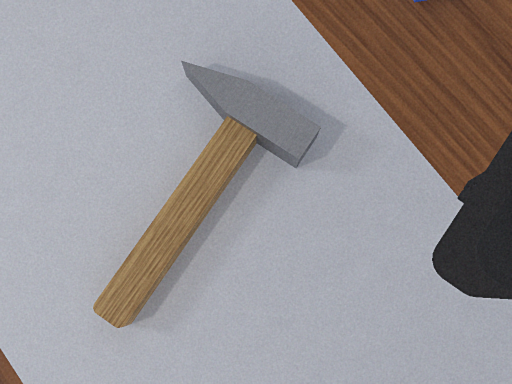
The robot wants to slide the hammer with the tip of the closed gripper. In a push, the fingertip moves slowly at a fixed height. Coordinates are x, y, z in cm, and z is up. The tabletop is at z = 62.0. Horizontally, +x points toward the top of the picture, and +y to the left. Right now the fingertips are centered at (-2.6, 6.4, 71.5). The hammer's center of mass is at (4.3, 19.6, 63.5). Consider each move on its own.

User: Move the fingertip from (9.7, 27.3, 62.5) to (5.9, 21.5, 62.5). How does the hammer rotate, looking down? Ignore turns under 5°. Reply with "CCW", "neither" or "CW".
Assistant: CW

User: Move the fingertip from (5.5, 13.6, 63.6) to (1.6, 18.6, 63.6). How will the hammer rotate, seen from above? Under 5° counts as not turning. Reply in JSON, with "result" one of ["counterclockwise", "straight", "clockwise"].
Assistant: {"result": "clockwise"}

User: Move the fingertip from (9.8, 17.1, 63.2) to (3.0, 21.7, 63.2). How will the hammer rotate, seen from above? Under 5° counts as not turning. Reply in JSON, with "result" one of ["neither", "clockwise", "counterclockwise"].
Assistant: {"result": "counterclockwise"}
